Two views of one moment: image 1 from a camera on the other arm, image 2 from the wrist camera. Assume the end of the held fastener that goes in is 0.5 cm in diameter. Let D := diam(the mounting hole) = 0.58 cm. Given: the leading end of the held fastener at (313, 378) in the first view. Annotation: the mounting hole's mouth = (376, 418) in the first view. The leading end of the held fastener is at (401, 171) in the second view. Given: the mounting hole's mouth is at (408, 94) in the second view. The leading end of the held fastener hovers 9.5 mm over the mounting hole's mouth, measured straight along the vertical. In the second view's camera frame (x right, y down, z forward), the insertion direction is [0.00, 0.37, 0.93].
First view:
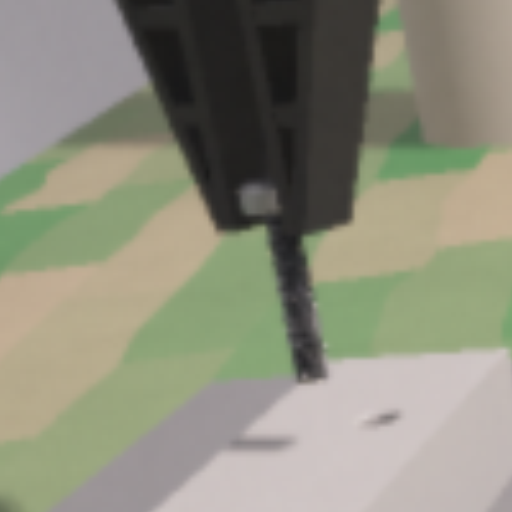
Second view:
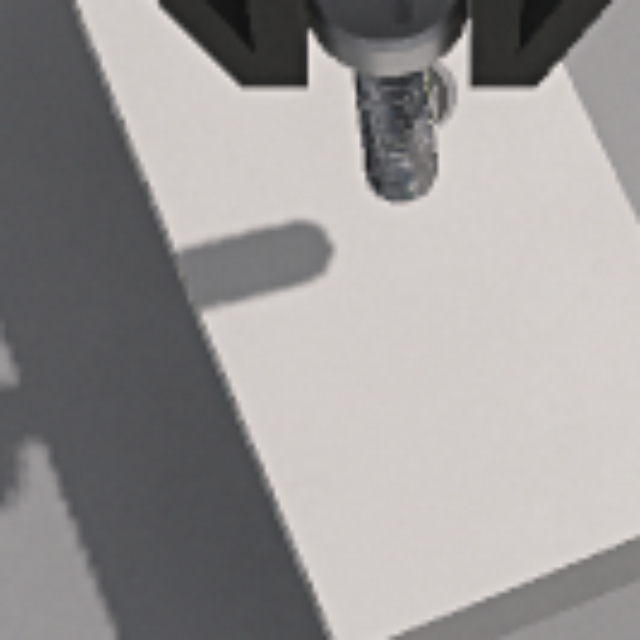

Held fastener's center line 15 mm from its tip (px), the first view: (292, 273)
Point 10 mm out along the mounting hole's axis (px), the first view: (362, 352)
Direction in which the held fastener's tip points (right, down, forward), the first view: [0.12, 0.94, 0.32]
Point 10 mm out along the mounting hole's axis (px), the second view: (406, 37)
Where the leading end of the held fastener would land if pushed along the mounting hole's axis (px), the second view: (403, 219)
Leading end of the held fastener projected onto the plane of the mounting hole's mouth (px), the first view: (327, 442)

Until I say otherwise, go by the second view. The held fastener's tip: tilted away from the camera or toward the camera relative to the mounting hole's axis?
Toward

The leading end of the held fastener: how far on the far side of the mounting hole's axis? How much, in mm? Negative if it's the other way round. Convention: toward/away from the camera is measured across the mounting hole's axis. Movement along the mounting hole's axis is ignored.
-10

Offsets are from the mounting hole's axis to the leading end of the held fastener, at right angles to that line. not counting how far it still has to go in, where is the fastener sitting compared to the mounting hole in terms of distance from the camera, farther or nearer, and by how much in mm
nearer, 10 mm

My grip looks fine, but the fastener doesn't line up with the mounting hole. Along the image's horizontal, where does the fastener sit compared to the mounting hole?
To the left of it.

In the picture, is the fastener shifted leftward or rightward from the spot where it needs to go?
It's shifted leftward.
